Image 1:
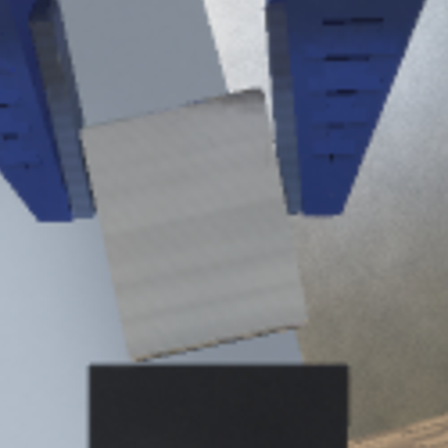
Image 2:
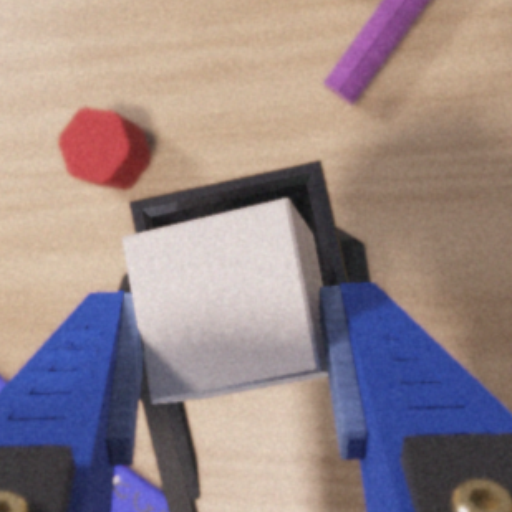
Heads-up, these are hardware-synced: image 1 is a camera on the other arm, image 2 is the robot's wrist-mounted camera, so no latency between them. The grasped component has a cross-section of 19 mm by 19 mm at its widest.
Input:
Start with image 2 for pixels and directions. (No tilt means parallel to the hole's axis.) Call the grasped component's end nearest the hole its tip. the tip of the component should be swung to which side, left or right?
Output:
left
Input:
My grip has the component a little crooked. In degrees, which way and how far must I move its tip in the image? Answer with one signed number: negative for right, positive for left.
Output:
12°
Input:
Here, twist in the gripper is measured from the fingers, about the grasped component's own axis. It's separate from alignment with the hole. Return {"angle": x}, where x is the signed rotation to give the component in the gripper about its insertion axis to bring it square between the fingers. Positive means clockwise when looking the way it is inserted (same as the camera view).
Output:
{"angle": 9}
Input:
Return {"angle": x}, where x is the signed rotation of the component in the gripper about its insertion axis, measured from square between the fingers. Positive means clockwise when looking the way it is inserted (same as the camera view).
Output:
{"angle": -9}
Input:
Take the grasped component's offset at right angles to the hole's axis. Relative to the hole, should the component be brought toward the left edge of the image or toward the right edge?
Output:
It should be brought toward the left edge.
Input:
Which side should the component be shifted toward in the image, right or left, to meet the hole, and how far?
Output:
Left, 1.6 mm
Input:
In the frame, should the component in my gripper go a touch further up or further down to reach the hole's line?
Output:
up
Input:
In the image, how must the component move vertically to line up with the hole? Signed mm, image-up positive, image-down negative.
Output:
+6.3 mm
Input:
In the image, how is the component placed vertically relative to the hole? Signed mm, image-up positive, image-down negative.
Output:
-6.3 mm
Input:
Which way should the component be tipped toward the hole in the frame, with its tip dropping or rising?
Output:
dropping
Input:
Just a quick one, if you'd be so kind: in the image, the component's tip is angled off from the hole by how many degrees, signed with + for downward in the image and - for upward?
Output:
-3°
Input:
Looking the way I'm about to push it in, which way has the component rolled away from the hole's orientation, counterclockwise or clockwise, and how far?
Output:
Clockwise, 2°.
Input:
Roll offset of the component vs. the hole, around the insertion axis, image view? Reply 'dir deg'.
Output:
cw 2
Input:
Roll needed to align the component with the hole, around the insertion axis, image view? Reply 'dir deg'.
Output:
ccw 2
